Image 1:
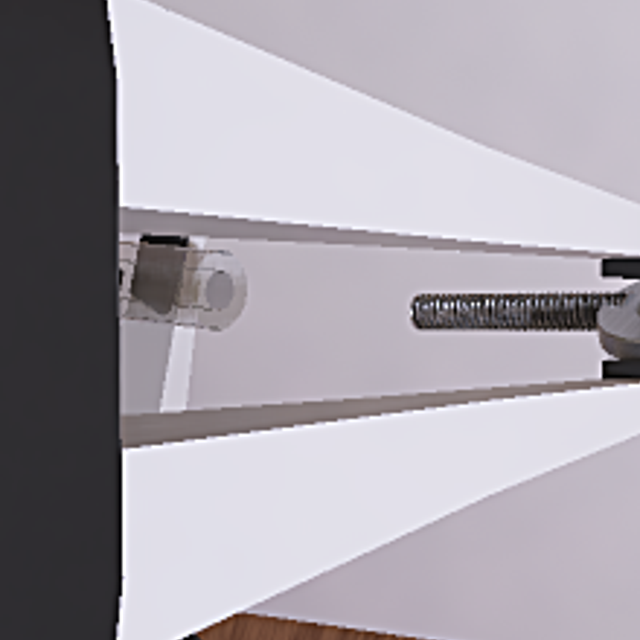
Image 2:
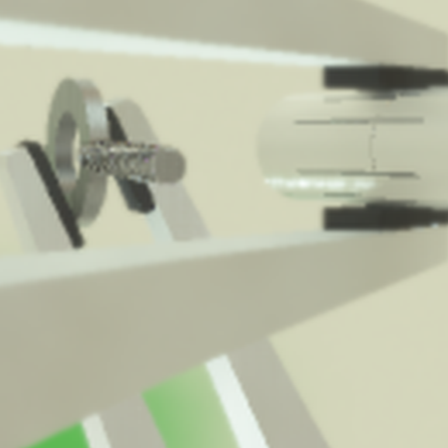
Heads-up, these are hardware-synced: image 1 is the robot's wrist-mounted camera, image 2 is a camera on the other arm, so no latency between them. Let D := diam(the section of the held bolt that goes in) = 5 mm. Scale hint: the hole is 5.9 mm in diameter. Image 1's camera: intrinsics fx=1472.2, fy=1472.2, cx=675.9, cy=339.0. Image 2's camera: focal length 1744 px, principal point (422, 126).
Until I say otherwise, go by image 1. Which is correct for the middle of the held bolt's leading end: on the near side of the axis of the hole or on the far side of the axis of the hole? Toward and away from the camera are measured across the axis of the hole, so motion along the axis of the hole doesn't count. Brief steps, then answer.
Image 1: tip at (419, 312), hole at (219, 290)
Image 2: tip at (169, 166), hole at (303, 146)
Let g be the gap along the axis, d the offset away from image 1's camera, and s the offset downward in image 1
s ≈ 0.0 mm
In image 1 it looks 25.6 mm out along the axis: 0.74 g + 0.67 d = 25.6
In image 2 it looks 2.7 mm across the axis (down is positive): -0.87 d + 0.49 s = 2.7
Solving: g = 37.4 mm, d = -3.1 mm
So: near side
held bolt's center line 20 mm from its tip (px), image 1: (548, 312)
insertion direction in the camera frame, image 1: [-0.90, -0.10, 0.42]
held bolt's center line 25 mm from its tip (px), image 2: (108, 157)
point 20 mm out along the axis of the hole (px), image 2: (220, 146)
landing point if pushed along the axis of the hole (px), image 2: (315, 171)
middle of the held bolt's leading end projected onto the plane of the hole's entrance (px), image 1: (204, 288)
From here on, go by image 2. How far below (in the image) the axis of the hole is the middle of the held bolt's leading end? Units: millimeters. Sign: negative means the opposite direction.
2.7
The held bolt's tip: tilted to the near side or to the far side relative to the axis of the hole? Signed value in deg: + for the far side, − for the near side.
-5
